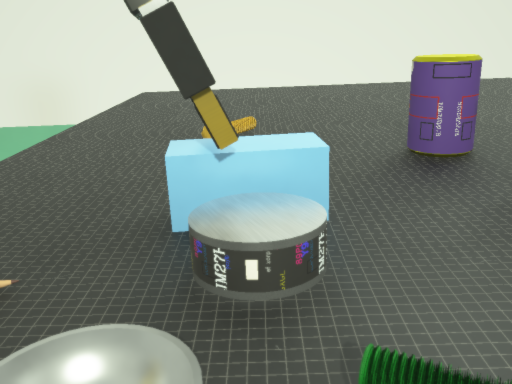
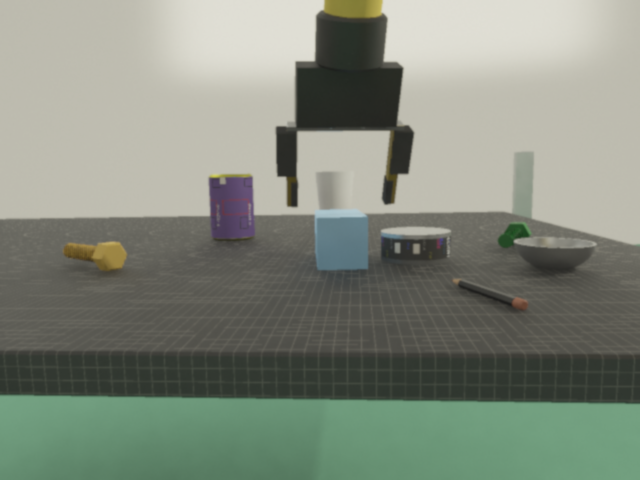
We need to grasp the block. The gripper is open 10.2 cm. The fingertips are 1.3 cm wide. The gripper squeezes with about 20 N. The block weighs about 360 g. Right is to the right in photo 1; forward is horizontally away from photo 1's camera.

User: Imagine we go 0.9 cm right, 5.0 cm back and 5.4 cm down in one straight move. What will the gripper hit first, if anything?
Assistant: The block
